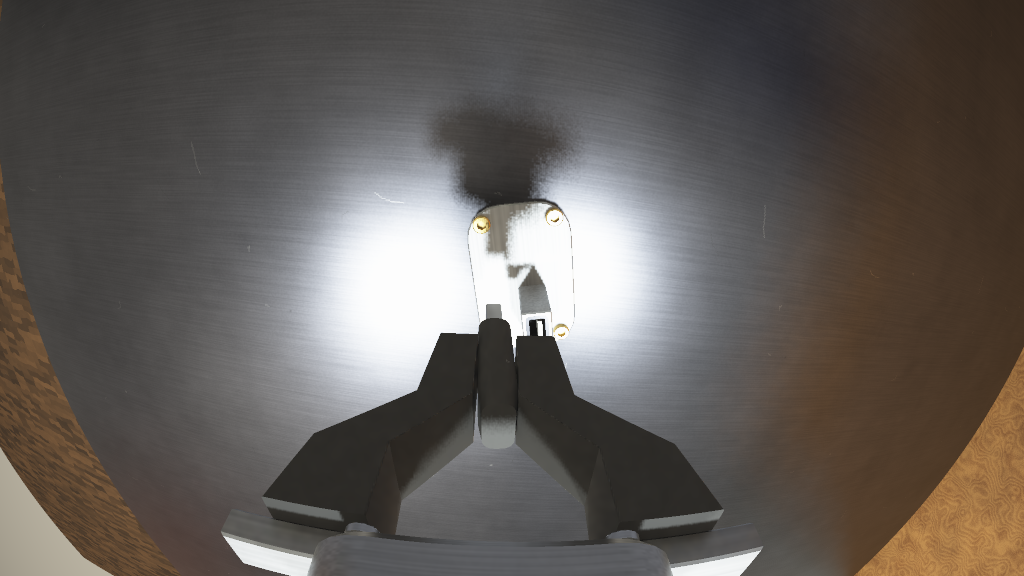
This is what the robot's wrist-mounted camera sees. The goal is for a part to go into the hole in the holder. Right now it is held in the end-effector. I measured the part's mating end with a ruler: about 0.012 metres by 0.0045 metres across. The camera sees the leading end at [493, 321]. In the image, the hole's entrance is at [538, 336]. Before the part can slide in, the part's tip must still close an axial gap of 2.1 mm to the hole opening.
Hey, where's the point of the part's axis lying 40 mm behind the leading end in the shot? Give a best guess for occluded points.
[497, 409]

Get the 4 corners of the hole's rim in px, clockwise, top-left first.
[528, 319], [544, 318], [547, 351], [531, 353]

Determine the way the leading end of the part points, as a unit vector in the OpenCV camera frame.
[-0.06, -0.42, 0.90]

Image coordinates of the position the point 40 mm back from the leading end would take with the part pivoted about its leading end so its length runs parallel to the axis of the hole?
[491, 410]

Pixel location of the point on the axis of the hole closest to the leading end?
[538, 339]

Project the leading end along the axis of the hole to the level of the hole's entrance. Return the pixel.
[493, 318]

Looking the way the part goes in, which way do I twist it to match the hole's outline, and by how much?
Counterclockwise, 8°

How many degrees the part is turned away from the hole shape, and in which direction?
8° clockwise

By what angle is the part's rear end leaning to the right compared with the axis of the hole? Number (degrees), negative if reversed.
+2

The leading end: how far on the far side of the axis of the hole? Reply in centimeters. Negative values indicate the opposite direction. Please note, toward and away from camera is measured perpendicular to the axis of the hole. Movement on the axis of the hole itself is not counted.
-0.77

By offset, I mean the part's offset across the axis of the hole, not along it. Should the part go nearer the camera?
No

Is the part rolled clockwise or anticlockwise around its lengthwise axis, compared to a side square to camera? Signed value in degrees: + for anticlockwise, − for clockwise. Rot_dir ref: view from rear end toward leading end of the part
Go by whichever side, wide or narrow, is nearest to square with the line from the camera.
-4

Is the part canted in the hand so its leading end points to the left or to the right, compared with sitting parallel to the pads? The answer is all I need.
Left
